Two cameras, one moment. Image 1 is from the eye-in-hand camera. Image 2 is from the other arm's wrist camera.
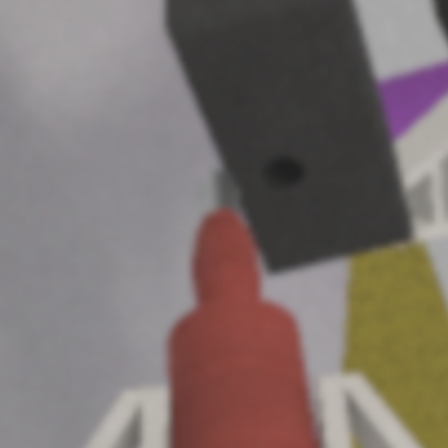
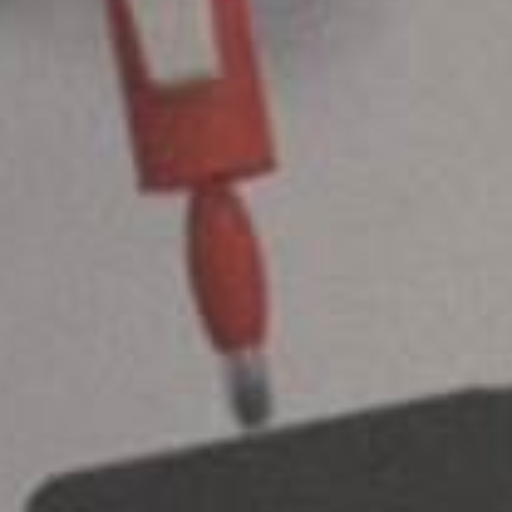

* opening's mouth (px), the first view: (282, 173)
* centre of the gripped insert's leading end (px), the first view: (215, 178)
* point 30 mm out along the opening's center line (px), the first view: (308, 412)
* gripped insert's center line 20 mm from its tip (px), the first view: (232, 328)
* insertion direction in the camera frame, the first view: [-0.11, -0.62, 0.78]
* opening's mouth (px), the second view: (241, 437)
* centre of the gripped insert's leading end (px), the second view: (255, 426)
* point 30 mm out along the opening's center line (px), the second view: (177, 77)
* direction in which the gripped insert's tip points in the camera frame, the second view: [0.20, 0.98, -0.10]
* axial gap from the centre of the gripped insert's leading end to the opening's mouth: 0.4 mm
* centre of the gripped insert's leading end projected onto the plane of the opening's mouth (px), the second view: (256, 430)
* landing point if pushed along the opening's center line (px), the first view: (215, 176)

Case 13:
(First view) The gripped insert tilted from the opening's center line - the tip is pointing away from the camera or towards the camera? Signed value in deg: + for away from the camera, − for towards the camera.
0

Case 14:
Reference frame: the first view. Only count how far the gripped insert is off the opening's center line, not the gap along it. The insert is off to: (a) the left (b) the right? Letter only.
a

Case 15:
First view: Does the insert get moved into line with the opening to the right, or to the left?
right

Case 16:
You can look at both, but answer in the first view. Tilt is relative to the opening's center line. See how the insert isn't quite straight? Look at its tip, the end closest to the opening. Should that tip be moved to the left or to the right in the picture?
Right

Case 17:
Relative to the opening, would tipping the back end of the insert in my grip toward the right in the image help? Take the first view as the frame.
No

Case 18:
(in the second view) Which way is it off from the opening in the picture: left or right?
Right

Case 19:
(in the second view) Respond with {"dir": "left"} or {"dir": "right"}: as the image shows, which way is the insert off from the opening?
{"dir": "right"}
